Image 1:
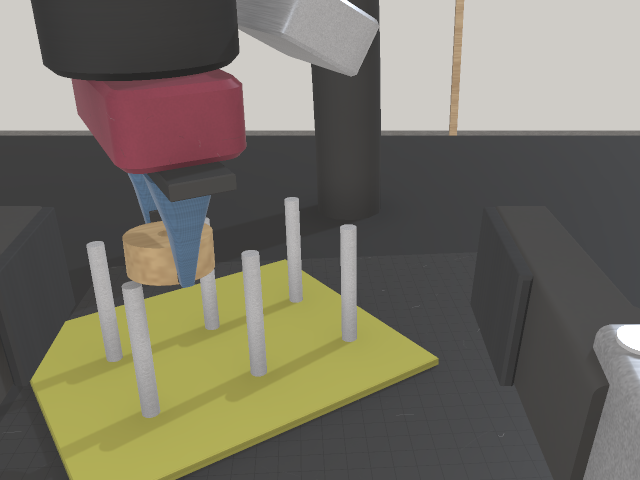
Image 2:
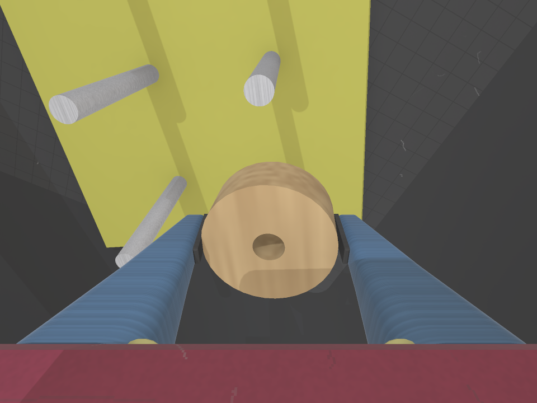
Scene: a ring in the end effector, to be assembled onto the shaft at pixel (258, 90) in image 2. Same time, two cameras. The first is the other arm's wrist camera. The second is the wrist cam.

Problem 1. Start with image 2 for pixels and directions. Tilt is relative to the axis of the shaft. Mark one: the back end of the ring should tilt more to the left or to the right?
right
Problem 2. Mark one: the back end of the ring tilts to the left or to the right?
left
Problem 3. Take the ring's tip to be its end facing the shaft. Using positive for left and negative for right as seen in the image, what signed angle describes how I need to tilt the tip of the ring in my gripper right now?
2°
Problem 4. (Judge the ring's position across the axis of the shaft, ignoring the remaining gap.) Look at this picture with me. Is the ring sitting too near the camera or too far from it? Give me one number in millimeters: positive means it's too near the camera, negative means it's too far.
-37.3 mm
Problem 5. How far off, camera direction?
37.3 mm too far from the camera.
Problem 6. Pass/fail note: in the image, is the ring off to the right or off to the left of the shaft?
Off to the right
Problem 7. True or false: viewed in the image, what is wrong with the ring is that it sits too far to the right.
True
